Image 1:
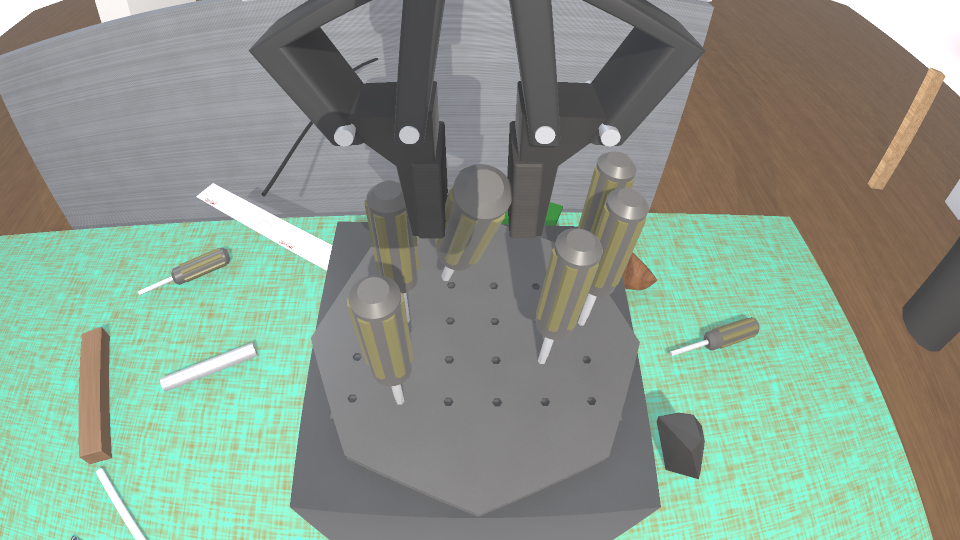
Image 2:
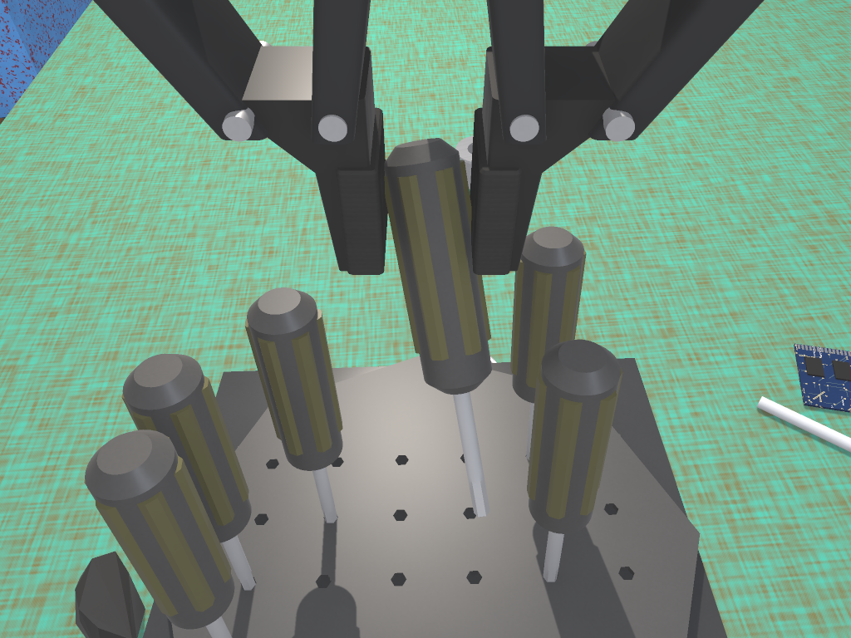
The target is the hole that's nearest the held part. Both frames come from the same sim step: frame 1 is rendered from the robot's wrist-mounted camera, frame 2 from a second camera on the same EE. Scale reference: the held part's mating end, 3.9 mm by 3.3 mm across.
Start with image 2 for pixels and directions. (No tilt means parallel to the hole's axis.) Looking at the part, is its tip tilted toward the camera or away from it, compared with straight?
toward

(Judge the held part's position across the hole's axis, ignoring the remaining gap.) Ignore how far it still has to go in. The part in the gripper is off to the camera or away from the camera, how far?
To the camera, 1.1 mm.

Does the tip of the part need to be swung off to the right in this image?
No.

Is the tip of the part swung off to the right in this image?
Yes.

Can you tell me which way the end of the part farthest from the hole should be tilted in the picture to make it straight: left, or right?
Right

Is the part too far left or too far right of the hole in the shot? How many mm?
Right, 1.8 mm

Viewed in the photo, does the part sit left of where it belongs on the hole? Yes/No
No

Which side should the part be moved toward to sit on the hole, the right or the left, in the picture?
left
